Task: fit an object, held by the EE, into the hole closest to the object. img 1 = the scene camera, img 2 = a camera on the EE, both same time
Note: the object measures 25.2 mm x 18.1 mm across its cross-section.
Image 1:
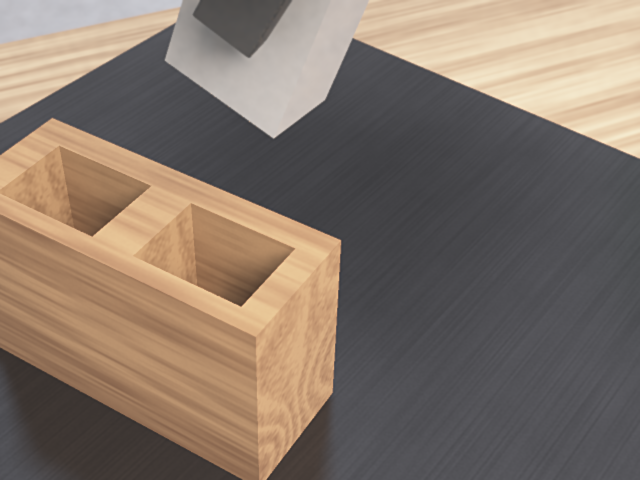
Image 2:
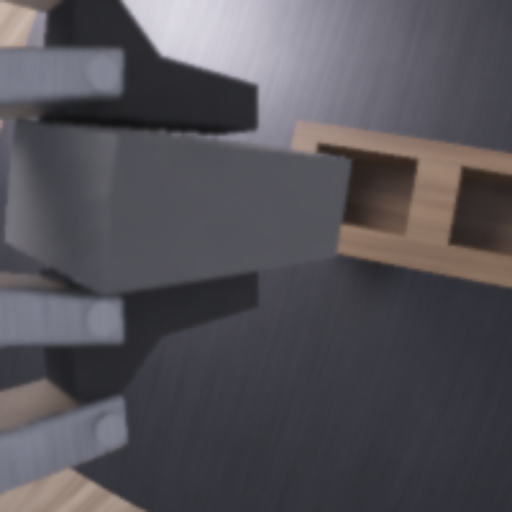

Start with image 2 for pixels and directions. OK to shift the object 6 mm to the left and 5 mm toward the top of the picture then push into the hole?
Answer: Not yet. That move goes the wrong way. Tilt the object's tail end 18 deg to the right and 3 deg toward the top of the picture, pivoting on its tip. Move the object 6 mm to the right and 5 mm toward the top of the picture. Then slide it straight in.

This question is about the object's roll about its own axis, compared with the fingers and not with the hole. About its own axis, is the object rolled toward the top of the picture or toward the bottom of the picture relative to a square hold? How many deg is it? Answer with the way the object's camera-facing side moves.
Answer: Down, 10 deg
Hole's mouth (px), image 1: (214, 252)
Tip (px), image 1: (246, 81)
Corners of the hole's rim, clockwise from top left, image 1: (132, 256), (190, 202), (295, 248), (241, 307)
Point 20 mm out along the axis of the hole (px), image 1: (210, 179)
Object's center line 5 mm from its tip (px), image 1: (254, 60)
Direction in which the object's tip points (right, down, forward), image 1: [-0.33, 0.66, 0.68]
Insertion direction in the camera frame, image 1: [-0.03, 0.74, 0.68]
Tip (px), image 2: (289, 196)
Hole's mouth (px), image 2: (360, 188)
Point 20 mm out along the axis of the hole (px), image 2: (344, 181)
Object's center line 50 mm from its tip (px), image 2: (64, 196)
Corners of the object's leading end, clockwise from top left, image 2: (246, 142), (352, 159), (337, 256), (234, 228)
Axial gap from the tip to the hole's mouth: 42 mm
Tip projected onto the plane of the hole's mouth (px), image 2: (337, 206)
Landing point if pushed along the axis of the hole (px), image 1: (250, 245)
